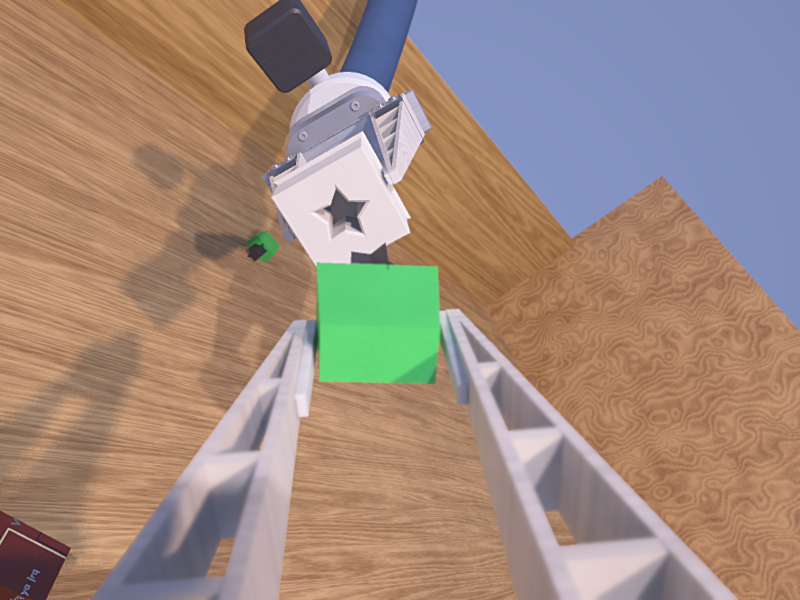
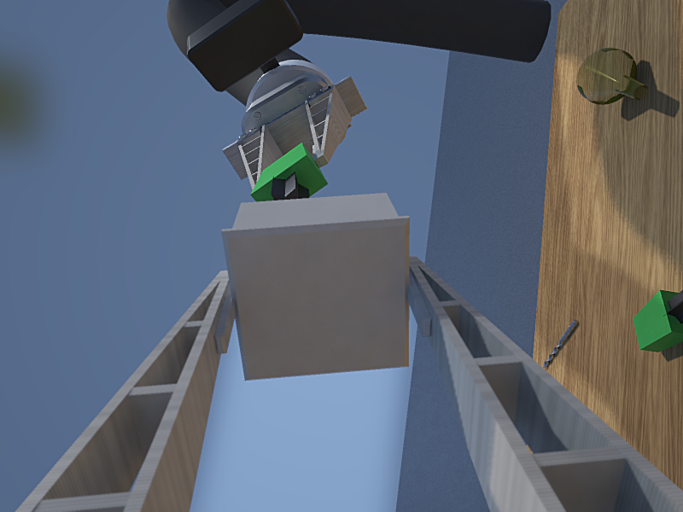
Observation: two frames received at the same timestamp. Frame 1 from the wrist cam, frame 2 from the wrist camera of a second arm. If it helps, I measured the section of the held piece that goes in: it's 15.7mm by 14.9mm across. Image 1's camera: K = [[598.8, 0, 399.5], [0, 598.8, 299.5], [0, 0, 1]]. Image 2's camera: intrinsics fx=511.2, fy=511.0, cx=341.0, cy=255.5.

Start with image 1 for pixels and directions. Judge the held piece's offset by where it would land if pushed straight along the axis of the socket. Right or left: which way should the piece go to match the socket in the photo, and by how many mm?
Left, 10 mm

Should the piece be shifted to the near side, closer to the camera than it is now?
No

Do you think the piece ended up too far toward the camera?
Yes

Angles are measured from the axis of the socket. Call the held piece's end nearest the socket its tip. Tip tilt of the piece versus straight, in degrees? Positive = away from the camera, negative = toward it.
+2°

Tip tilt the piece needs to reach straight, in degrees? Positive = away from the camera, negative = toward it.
-2°

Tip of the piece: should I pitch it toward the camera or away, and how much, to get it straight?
Toward, 2°
